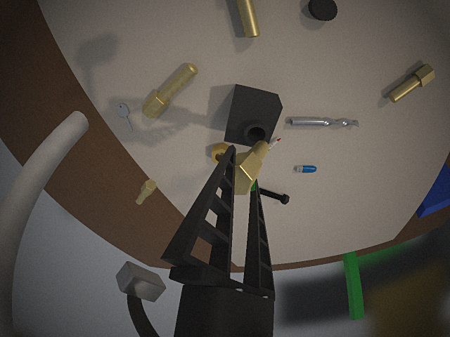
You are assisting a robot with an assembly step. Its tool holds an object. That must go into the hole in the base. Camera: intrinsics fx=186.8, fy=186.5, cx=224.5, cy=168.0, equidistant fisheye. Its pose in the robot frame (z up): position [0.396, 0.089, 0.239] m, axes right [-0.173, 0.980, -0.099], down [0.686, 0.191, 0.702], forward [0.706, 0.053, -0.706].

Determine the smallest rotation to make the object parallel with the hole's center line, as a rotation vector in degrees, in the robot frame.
[-21, 17, 0]
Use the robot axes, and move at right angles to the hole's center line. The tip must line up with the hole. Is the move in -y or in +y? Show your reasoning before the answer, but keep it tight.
Move right ≈ -5.8 mm, along [-0.34, 0.94, 0.00]
Move away from the camera ≈ -14.1 mm, along [0.94, 0.34, 0.00]
y: -5.8 × 0.94 + -14.1 × 0.34 = -10.2 mm
Answer: -y
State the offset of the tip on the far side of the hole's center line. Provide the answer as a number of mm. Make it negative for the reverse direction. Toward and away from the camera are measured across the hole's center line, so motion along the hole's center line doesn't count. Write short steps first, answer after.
Tip at (262, 146), hole at (256, 134)
Gap along the axis ≈ 6.0 mm
Pushed straight in, it lands at (262, 143)
Its miss has a component of 9.3 px away from the camera
Scale that way ≈ 0.66 px/mm
Offset = 9.3 / 0.66 = 14.1 mm
Answer: 14.1
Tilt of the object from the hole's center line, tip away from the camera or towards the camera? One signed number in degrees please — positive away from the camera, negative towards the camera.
23
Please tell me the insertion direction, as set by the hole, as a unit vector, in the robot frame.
[0.00, 0.00, -1.00]
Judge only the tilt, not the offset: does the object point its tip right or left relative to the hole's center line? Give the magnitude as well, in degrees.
Right, 14 degrees
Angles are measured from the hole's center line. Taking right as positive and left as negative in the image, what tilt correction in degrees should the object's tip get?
-14°
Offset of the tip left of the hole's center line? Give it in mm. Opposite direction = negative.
-5.8
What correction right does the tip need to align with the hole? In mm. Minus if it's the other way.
-5.8
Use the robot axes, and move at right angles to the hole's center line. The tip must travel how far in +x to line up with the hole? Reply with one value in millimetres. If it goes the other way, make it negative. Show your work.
Move right ≈ -5.8 mm, along [-0.34, 0.94, 0.00]
Move away from the camera ≈ -14.1 mm, along [0.94, 0.34, 0.00]
x: -5.8 × -0.34 + -14.1 × 0.94 = -11.3 mm
Answer: -11.3
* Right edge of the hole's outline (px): (265, 134)
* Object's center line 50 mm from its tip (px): (251, 160)
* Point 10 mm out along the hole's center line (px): (256, 139)
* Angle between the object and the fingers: 27 degrees
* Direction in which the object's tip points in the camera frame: [0.39, -0.37, 0.85]
